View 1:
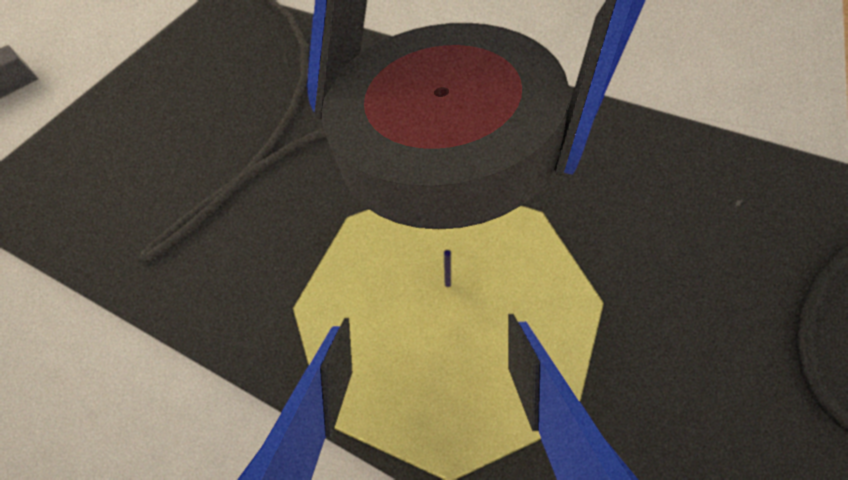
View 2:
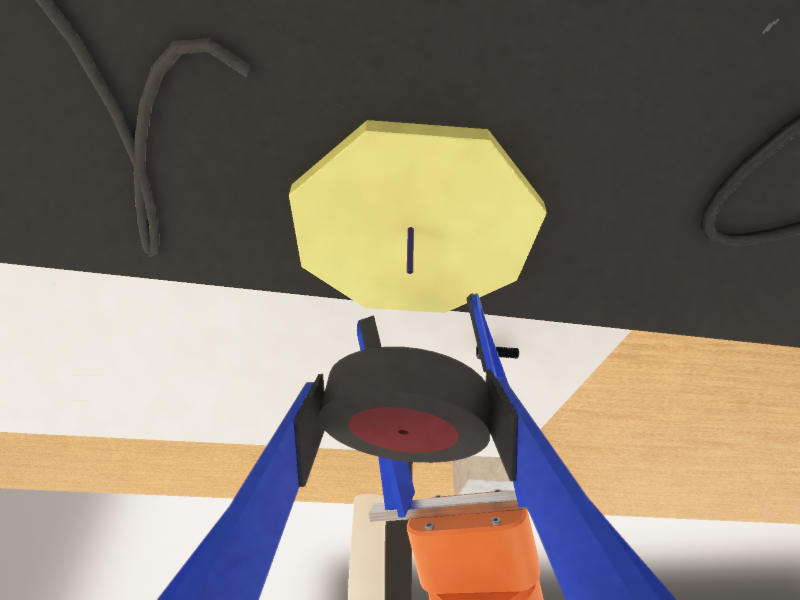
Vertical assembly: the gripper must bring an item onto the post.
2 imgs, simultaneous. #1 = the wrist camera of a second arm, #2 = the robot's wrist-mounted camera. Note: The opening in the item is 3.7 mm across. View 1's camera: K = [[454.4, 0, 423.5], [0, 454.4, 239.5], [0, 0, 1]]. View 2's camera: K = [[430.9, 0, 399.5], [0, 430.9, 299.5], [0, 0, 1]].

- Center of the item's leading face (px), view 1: (447, 142)
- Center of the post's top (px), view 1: (447, 252)
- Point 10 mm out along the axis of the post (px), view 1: (447, 238)
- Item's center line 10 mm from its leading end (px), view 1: (443, 112)
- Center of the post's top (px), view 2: (410, 272)
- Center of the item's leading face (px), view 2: (408, 389)
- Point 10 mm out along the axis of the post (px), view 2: (409, 289)
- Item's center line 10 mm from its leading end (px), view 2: (405, 415)
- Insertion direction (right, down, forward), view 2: [0.03, -0.80, 0.60]
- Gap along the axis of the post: 58 mm
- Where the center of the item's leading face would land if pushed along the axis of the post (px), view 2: (410, 270)
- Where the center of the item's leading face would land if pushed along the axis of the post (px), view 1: (448, 249)
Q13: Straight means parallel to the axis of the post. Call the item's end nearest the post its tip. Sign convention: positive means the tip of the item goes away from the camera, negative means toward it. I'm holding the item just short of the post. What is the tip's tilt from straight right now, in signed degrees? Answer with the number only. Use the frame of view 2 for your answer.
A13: 2
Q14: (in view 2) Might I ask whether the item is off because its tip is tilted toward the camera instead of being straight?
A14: No
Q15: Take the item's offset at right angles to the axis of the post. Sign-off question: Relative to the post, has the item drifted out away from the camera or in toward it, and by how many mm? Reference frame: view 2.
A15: In toward the camera, 2 mm
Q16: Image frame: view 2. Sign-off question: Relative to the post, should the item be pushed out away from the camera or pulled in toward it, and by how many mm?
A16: Out away from the camera, 2 mm
